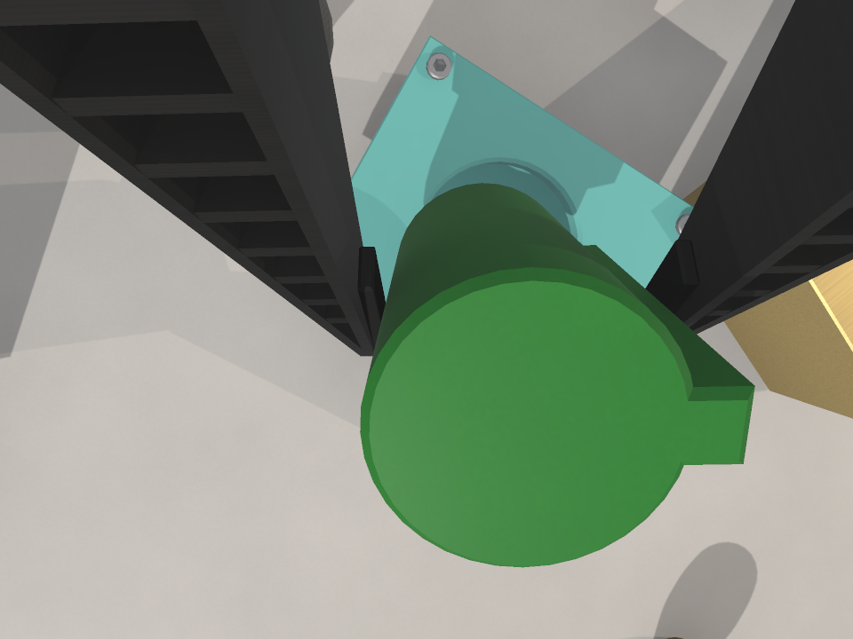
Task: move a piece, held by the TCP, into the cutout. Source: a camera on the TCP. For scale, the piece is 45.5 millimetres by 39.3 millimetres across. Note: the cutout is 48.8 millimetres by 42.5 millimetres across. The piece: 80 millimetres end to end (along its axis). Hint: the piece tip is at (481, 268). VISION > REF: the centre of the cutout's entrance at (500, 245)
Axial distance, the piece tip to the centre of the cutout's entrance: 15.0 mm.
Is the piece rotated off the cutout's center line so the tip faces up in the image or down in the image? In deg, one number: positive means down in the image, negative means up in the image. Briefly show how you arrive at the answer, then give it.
Tip at (481, 268)
50 mm back along its center line: (502, 344)
If it were straight, that would be at (555, 280)
The difference has a component of 64.0 px down in the image
At about 6.29 px/mm, that's 64.0 / 6.29 = 10.2 mm
Its rear end leans asin(10.2 / 50) = 12° that way, so its tip points up in the image
So: -12

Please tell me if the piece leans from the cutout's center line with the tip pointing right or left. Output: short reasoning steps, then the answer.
Tip at (481, 268)
50 mm back along its center line: (502, 344)
If it were straight, that would be at (555, 280)
The difference has a component of 48.6 px left
At about 6.12 px/mm, that's 48.6 / 6.12 = 7.9 mm
Its rear end leans asin(7.9 / 50) = 9° that way, so its tip points right
So: right

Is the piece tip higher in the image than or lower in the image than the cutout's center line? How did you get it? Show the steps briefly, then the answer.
Tip at (481, 268), cutout at (500, 245)
Gap along the axis ≈ 15.0 mm
Pushed straight in, it lands at (467, 265)
Its miss has a component of 19.8 px down in the image
Scale that way ≈ 3.93 px/mm
Offset = 19.8 / 3.93 = 5.0 mm
So: lower

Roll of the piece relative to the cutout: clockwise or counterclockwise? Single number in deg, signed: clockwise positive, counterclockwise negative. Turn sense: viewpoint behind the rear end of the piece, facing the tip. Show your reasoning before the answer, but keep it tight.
Across its tip, its midline runs from (388, 270) to (574, 266)
Matched to the cutout, that would run from (400, 221) to (558, 312)
So it's rolled about 32° counterclockwise
So: -32
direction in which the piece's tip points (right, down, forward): [0.01, -0.32, 0.95]
